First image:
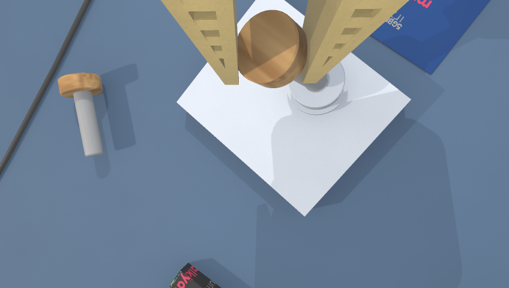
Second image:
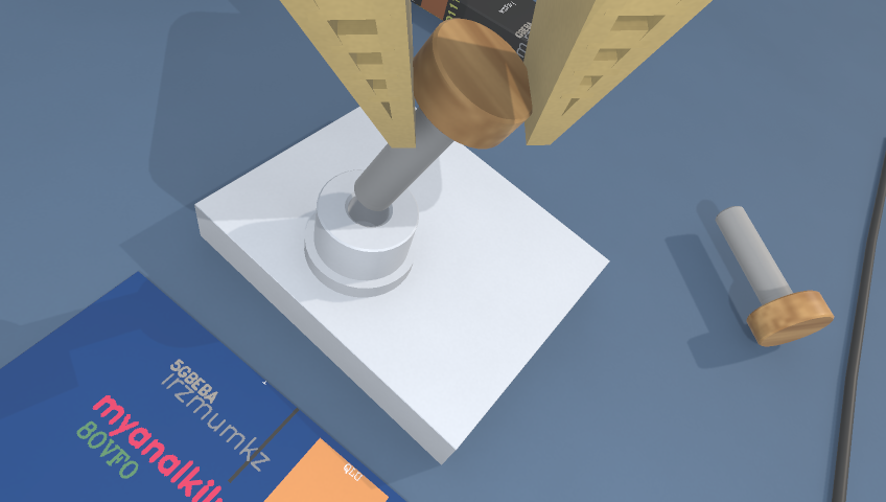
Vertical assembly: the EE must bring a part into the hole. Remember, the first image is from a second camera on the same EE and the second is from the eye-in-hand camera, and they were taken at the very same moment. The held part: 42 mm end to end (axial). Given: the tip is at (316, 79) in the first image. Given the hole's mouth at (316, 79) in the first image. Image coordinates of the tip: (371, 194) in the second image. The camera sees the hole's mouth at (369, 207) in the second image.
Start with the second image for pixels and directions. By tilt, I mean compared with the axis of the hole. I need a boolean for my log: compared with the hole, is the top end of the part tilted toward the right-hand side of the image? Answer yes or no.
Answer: yes
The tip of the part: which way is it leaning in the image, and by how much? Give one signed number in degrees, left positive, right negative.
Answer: 19°
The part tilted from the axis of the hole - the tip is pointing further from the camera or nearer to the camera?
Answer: Further
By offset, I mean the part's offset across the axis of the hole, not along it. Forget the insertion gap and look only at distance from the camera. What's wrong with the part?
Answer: Too far from the camera.
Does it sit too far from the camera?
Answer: Yes.
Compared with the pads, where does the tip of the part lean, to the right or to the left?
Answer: Left
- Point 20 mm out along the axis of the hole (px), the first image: (315, 68)
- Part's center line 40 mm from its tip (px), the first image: (267, 48)
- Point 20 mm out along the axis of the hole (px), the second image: (382, 144)
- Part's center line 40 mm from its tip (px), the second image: (481, 75)
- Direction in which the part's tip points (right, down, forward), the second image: [-0.54, 0.41, 0.74]
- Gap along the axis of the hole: 3.7 mm
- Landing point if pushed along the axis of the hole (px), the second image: (369, 204)
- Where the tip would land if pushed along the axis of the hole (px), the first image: (316, 81)
